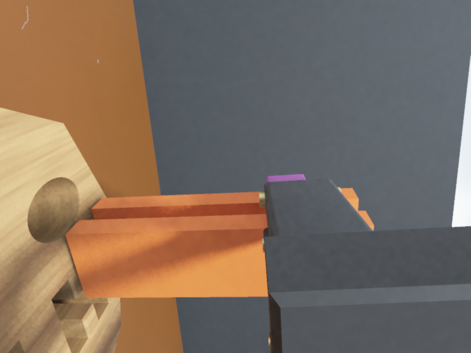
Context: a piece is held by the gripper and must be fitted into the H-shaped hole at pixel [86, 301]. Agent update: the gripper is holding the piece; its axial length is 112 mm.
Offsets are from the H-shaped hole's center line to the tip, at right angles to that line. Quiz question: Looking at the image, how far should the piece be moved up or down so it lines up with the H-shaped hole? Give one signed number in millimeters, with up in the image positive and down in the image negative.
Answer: -23.2 mm
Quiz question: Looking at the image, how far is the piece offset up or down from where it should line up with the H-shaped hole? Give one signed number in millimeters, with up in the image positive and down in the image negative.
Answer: +23.2 mm
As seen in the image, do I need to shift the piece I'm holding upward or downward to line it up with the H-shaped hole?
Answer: downward
